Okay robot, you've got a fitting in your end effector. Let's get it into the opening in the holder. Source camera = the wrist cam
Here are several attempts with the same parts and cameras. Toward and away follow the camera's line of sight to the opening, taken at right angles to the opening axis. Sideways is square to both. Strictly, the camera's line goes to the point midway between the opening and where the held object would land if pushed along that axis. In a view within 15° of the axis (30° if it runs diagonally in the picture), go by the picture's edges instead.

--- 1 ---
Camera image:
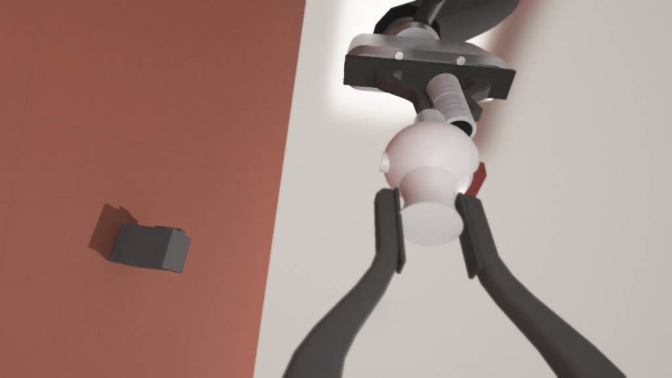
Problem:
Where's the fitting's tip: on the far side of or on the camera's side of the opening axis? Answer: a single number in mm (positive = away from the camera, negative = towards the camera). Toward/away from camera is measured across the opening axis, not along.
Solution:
-10.9
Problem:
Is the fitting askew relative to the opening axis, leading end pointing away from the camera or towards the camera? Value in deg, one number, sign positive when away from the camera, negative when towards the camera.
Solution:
9
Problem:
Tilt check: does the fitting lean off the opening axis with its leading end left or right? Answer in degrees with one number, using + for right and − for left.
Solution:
6
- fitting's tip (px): (429, 121)

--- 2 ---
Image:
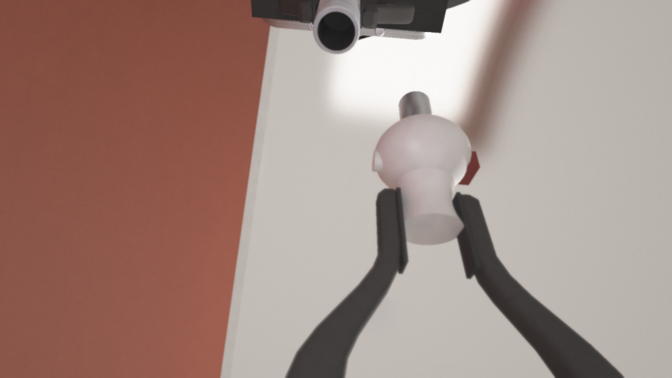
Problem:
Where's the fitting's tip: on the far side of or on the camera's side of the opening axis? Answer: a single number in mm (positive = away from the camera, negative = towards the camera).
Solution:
26.1
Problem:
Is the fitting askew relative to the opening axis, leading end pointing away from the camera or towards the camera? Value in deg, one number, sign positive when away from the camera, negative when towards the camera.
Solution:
-4
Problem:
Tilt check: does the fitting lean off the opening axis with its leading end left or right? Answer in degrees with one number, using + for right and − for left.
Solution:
1
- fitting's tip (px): (413, 103)

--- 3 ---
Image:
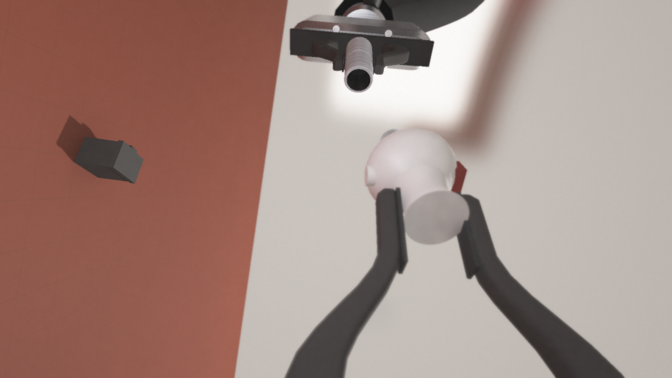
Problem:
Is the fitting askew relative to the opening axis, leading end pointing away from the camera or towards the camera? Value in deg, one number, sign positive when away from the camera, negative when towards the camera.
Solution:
18
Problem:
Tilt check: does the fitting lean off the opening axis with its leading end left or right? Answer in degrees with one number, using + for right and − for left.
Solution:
-8
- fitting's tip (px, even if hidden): (393, 141)

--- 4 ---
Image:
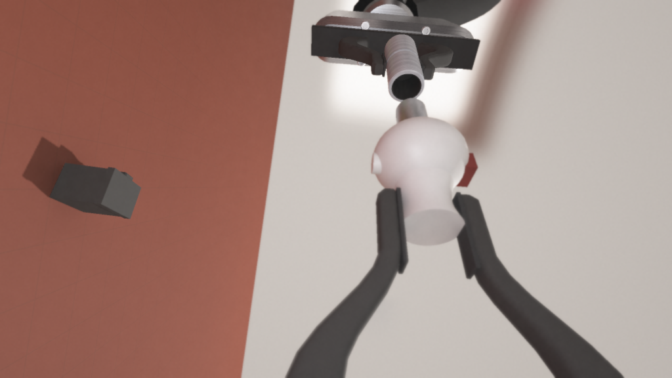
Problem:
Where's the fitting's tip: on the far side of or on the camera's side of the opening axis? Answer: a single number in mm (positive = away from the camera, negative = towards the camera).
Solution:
0.0
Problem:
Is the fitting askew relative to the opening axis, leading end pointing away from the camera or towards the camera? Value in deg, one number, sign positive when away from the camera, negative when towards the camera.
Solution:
0
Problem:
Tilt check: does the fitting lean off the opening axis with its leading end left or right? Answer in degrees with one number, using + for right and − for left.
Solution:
0
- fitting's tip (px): (410, 110)
